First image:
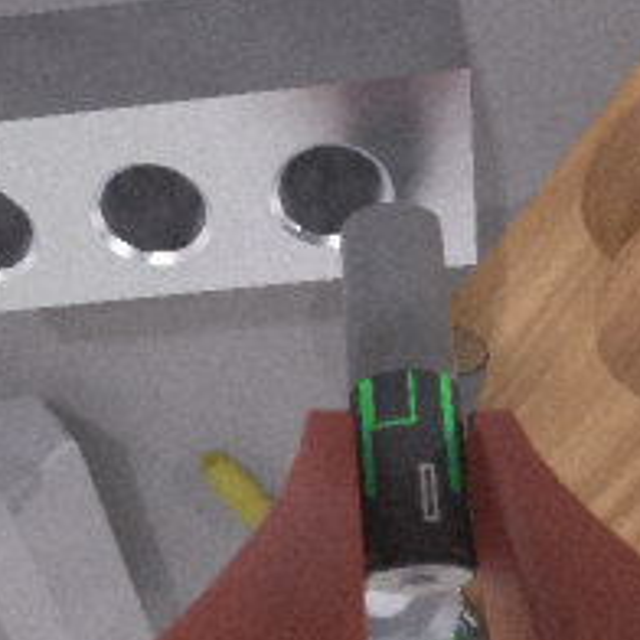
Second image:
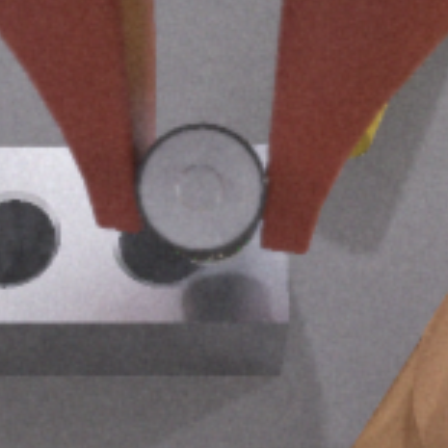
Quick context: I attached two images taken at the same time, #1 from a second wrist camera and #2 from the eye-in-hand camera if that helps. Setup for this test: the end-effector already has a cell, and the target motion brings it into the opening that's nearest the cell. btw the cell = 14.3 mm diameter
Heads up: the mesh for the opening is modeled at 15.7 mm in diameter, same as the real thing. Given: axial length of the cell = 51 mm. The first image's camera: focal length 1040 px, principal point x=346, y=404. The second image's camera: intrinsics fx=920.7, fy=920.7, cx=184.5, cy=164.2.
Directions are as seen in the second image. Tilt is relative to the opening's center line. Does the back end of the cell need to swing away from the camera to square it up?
Yes
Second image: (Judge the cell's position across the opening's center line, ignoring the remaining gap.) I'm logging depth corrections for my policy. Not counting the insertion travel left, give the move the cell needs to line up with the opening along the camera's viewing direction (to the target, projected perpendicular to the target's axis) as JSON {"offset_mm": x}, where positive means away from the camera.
{"offset_mm": 1.8}
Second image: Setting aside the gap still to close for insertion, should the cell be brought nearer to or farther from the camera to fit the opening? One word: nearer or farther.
farther
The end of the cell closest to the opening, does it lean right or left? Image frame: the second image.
It leans right.
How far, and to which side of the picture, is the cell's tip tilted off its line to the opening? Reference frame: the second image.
2° to the right
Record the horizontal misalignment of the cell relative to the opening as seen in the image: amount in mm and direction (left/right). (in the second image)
8.0 mm right
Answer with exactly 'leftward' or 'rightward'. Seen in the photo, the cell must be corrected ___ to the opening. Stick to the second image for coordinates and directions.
leftward
